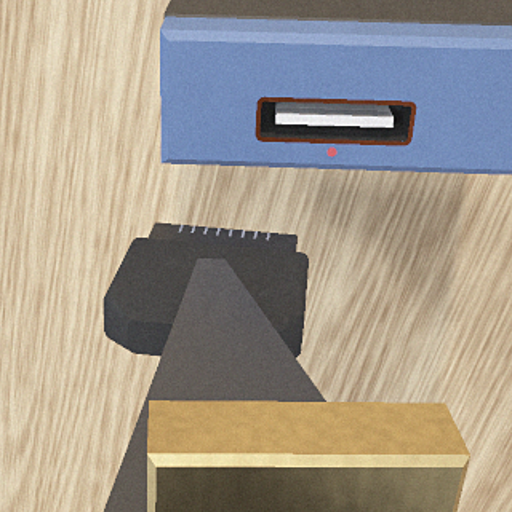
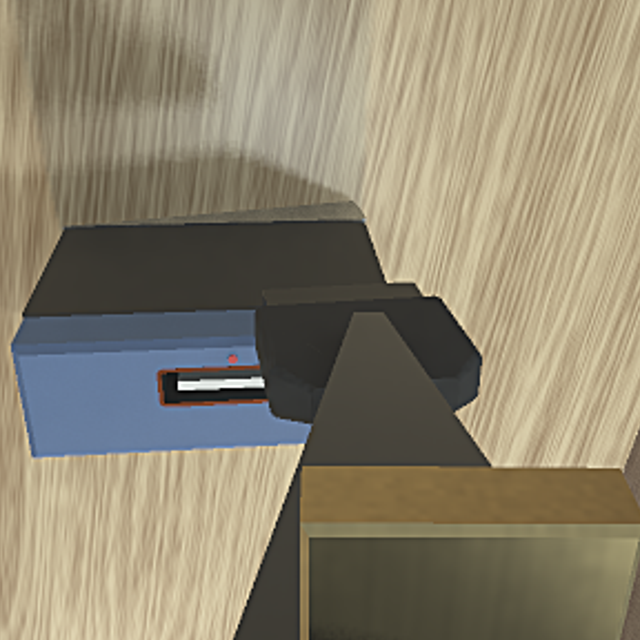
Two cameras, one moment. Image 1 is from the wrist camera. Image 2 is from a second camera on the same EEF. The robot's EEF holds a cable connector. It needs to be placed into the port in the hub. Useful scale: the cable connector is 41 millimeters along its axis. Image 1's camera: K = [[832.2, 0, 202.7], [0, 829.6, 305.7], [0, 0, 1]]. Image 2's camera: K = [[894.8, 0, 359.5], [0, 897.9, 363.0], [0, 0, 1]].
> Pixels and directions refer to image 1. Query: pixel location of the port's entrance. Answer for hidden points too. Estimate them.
(334, 121)

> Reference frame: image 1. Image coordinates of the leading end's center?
(224, 243)

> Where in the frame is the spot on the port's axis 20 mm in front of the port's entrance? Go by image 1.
(343, 152)

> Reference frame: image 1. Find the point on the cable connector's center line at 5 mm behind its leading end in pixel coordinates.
(222, 253)

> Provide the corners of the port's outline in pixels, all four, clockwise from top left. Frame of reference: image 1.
(261, 101), (412, 105), (406, 141), (259, 137)

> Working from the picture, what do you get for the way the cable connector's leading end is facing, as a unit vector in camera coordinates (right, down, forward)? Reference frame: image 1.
[0.14, -0.50, 0.85]

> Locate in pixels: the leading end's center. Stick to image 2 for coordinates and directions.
(339, 301)

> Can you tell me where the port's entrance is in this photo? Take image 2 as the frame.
(234, 385)

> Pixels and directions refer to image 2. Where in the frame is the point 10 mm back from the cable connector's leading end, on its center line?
(348, 322)

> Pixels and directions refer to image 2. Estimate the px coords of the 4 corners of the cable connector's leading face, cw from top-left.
(262, 289), (414, 280), (412, 313), (262, 323)

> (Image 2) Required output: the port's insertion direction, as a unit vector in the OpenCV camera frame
[-0.12, -0.48, 0.87]

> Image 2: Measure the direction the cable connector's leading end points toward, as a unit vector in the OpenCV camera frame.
[-0.21, -0.46, 0.86]

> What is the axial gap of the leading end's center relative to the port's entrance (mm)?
10.9

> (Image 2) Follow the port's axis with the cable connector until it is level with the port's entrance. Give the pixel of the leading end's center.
(334, 280)

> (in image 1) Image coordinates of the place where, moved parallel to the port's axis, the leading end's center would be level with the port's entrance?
(226, 223)

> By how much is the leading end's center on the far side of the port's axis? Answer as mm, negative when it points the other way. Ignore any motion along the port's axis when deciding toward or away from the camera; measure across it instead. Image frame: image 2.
-23.3

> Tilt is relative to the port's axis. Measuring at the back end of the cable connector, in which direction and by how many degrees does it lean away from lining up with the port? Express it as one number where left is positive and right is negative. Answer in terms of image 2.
-5°

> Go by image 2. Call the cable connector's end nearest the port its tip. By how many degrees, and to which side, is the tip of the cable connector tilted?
5° to the left

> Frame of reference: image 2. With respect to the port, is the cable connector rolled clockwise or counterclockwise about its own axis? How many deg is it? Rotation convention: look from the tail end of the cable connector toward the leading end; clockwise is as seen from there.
1° clockwise

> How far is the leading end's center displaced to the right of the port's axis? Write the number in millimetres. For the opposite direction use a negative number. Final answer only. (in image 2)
23.9

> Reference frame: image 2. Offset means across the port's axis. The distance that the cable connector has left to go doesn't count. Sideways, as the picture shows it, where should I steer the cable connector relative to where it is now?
Further left

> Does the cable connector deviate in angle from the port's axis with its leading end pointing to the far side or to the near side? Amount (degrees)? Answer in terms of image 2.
0°
